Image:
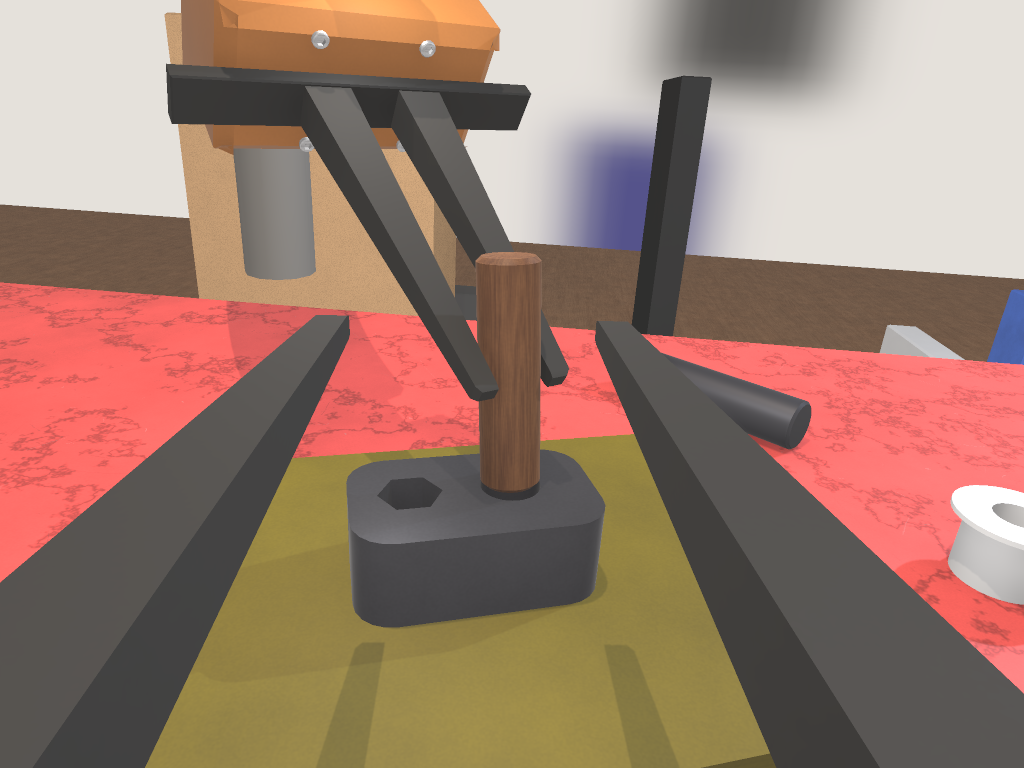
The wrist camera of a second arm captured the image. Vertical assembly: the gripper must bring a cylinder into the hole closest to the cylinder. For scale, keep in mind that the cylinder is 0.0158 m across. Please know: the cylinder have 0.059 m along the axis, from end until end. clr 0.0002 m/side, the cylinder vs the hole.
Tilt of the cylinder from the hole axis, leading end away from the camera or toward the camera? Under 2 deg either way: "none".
toward
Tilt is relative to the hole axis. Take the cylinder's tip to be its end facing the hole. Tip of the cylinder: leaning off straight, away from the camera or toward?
Toward
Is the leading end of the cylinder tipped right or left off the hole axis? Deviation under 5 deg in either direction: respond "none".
none
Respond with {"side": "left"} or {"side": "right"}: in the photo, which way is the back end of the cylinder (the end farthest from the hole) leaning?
{"side": "left"}
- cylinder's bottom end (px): (510, 481)
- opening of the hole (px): (510, 484)
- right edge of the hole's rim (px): (540, 486)
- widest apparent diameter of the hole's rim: 60 px
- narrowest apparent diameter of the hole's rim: 31 px
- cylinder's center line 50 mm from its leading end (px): (508, 294)
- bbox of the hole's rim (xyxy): [480, 469, 540, 500]
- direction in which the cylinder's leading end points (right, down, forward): [0.01, 0.95, 0.31]
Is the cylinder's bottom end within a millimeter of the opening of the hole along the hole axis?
yes
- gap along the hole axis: 0.8 mm
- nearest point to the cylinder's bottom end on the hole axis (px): (510, 481)
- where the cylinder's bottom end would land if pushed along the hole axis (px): (510, 484)
